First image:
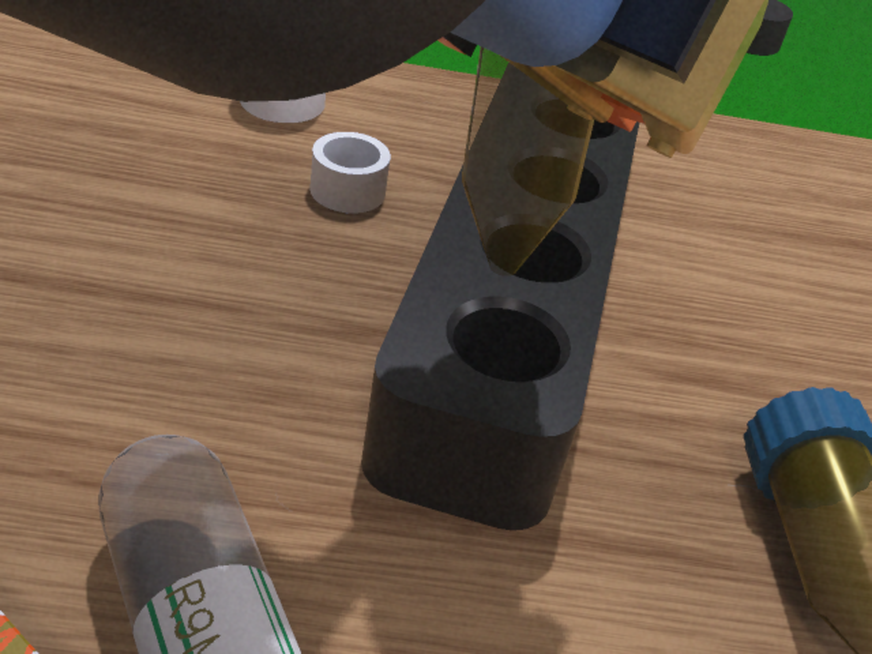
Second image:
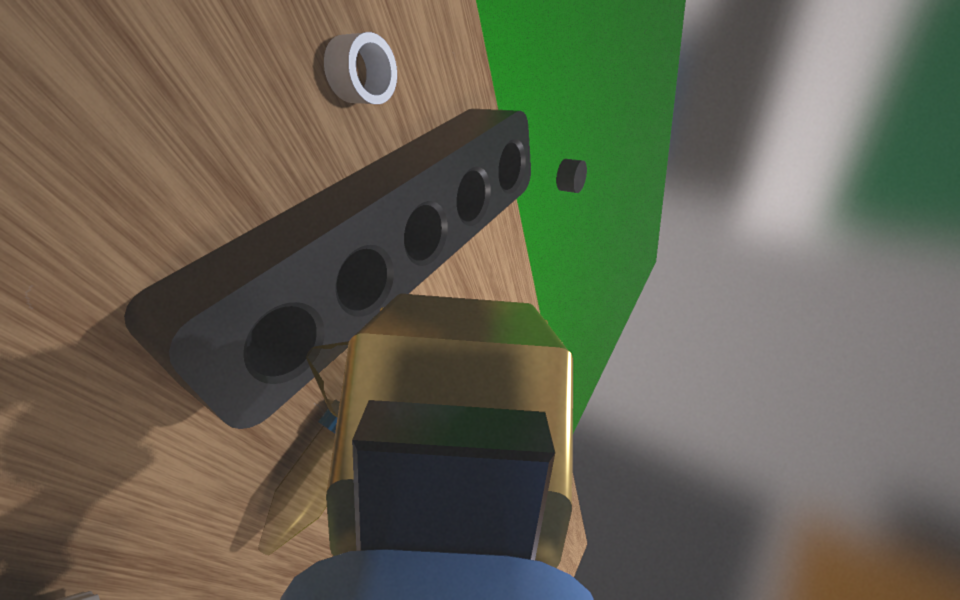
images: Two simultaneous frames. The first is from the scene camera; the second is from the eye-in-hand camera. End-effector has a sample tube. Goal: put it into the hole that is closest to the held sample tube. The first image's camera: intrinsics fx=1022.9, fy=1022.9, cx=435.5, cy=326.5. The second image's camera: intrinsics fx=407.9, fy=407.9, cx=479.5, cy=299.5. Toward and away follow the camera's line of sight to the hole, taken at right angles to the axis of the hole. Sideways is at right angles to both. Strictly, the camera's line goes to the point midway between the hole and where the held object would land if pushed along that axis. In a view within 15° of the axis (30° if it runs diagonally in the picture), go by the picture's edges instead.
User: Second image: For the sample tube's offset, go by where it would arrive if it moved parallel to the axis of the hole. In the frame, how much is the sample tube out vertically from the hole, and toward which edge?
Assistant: 1.0 mm, toward the top edge

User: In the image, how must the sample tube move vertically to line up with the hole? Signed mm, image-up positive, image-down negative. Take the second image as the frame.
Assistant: -1.0 mm

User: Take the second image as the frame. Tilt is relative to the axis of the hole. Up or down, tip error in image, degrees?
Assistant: Down 2°

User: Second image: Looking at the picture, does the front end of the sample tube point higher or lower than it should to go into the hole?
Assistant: lower

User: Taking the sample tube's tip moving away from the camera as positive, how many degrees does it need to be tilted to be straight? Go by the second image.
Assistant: -2°

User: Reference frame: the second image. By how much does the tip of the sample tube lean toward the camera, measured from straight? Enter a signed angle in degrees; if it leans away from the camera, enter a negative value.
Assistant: -2°

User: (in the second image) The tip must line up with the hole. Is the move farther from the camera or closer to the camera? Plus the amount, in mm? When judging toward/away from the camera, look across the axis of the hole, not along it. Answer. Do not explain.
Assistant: Farther, 4.9 mm
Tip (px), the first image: [503, 267]
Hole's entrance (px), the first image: [508, 337]
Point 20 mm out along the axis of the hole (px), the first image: [525, 271]
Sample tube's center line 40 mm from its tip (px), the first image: [533, 106]
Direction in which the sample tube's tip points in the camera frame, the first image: [-0.11, 0.76, 0.64]
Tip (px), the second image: [315, 355]
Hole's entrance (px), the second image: [287, 343]
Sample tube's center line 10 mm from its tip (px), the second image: [335, 365]
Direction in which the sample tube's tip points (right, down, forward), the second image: [-0.82, -0.24, 0.52]
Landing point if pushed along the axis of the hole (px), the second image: [279, 335]
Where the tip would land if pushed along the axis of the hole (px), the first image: [487, 334]
